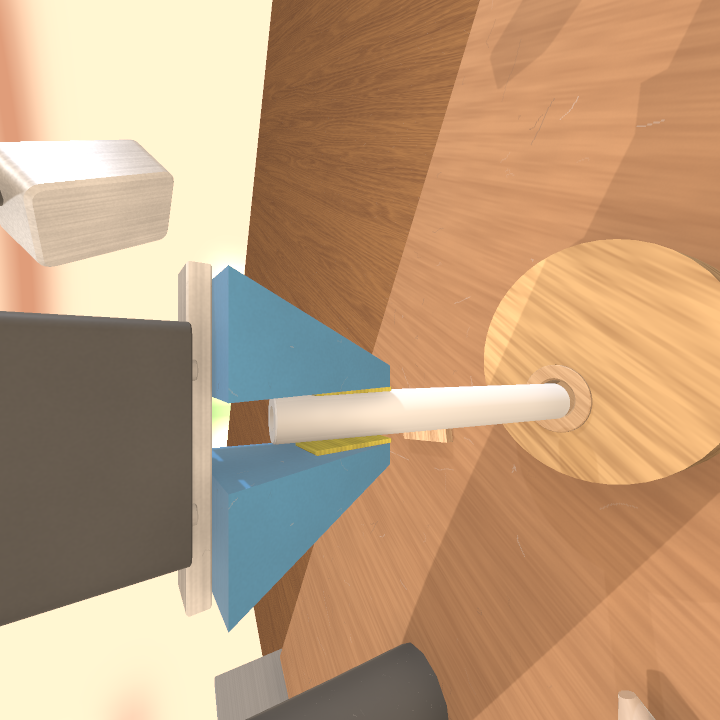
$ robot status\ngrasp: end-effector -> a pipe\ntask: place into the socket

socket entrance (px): [554, 398]
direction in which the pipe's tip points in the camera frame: [0.92, 0.00, 0.39]
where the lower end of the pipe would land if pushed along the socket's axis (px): [566, 399]
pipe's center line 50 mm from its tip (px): [469, 406]
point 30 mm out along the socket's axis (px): [516, 402]
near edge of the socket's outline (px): [572, 396]
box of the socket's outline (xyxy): [537, 380, 573, 416]
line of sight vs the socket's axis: 31 degrees
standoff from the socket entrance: 0.010 m
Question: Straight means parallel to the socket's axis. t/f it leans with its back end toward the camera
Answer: false
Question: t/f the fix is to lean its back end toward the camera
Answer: true
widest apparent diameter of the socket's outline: 38 px
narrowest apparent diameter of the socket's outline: 34 px
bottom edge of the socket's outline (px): [557, 416]
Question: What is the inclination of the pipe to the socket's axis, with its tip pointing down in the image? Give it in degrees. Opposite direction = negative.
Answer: 1
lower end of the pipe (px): [553, 401]
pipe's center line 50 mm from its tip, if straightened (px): [480, 408]
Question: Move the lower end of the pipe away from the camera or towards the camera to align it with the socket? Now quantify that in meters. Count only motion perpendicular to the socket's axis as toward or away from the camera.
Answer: away, 0.006 m
